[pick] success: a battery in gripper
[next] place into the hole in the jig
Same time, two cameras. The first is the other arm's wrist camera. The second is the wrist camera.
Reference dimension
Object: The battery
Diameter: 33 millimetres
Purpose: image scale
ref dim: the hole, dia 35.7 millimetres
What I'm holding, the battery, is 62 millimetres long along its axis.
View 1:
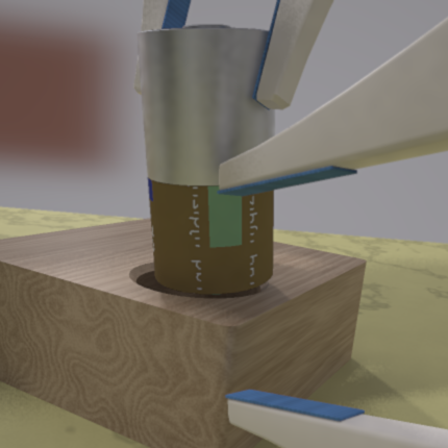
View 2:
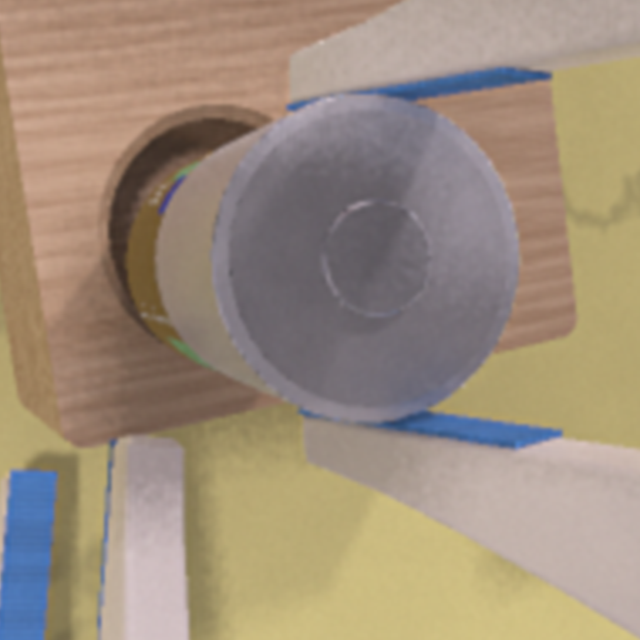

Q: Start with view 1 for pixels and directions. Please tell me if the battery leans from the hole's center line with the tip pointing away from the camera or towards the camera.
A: away
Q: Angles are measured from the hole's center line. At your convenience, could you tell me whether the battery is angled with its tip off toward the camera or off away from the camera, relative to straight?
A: Away
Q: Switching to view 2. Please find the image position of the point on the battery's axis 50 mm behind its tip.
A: (338, 259)
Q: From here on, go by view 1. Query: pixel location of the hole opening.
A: (199, 277)
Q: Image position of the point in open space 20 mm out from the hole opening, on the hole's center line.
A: (204, 207)
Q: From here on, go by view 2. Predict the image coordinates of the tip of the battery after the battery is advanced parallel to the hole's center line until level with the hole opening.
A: (228, 261)
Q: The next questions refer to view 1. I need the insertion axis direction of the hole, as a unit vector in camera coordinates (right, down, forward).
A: [-0.09, 0.95, 0.30]
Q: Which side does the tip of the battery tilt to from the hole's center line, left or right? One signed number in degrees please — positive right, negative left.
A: 6
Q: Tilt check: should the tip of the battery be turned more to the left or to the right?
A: left
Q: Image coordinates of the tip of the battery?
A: (214, 273)
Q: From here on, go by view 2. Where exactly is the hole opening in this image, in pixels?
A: (224, 231)
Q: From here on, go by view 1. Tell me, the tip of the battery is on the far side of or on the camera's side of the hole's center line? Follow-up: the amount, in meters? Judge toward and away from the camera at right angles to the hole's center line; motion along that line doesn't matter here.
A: camera's side, 0.003 m
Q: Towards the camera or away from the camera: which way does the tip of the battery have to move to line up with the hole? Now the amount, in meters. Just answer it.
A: away, 0.003 m
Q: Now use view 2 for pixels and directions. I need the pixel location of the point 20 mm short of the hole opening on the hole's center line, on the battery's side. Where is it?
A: (274, 229)
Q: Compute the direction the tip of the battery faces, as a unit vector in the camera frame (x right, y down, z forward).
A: [-0.32, 0.00, 0.95]
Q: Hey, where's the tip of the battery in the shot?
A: (233, 261)
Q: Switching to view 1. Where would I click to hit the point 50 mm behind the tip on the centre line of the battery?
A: (208, 81)
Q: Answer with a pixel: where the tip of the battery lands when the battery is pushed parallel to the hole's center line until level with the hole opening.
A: (213, 280)
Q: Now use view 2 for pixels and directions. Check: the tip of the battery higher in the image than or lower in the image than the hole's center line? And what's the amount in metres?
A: lower, 0.005 m
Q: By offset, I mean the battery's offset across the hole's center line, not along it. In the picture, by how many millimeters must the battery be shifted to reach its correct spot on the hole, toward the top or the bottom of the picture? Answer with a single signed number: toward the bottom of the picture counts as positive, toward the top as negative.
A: -5 mm
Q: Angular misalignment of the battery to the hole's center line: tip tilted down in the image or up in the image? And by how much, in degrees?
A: down, 1 degree
